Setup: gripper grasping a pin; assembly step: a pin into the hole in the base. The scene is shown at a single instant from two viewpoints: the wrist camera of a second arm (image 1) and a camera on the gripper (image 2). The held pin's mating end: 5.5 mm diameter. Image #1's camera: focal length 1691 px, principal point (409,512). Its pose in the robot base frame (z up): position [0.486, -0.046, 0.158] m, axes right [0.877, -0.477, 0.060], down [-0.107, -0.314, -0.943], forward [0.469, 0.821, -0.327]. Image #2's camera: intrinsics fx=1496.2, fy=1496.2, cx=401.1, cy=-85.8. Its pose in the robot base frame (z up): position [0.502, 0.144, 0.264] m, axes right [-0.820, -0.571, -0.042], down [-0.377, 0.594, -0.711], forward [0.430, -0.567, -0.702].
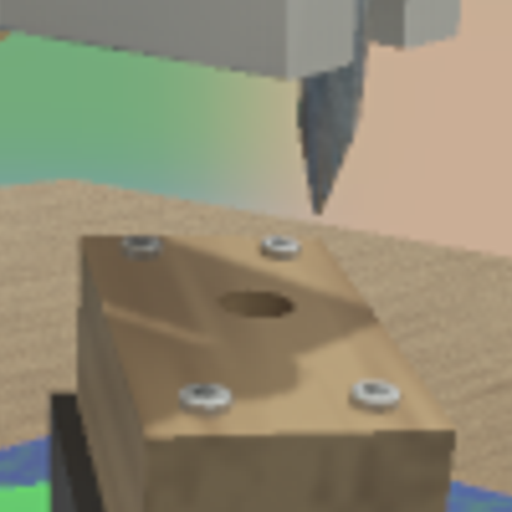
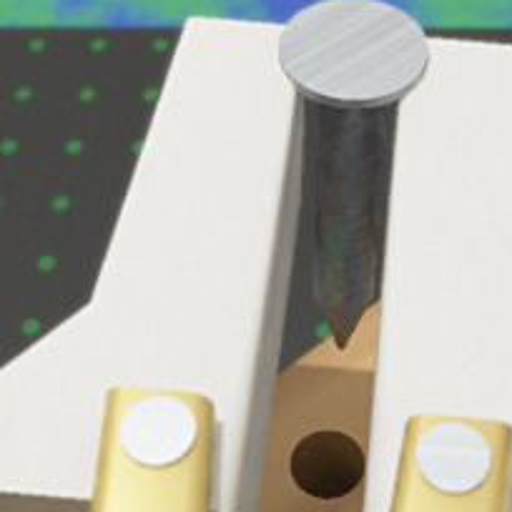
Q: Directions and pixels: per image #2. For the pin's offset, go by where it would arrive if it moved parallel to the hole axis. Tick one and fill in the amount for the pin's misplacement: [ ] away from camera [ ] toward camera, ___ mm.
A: Away from camera, 6.2 mm
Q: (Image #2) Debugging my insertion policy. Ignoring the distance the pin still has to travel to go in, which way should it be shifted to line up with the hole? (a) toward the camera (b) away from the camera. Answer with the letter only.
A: a
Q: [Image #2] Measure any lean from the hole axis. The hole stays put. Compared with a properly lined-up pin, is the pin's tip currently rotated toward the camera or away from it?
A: The tip is rotated 2° toward the camera.
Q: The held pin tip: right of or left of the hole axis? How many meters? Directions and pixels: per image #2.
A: 0.0008 m right
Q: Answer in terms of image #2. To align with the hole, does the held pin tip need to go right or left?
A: left
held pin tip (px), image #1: (317,212)
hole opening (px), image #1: (256,303)
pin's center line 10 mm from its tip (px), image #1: (330,101)
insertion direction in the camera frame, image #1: [-0.10, 0.89, 0.45]
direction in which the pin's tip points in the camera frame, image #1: [-0.13, 0.88, 0.45]
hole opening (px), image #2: (327,463)
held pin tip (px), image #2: (341,346)
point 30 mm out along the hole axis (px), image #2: (336,272)
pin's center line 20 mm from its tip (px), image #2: (347,205)
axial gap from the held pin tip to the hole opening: 0.0104 m
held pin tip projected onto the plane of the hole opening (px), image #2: (338,407)
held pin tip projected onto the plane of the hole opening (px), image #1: (309,322)
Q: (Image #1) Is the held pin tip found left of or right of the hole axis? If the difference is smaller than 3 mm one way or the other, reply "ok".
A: right
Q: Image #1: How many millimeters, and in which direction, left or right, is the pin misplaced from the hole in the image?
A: 5.0 mm, right
